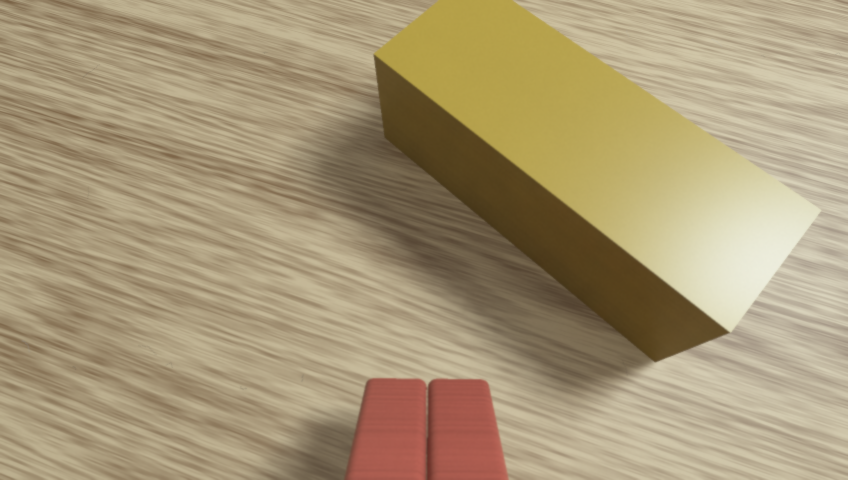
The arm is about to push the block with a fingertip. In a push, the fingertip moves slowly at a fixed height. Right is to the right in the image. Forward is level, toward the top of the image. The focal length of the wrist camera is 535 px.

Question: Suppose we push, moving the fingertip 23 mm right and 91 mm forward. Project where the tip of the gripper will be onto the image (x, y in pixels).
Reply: (504, 91)

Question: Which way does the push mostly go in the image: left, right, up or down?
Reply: up

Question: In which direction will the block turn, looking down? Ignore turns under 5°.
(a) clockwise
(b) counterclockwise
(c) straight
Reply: a
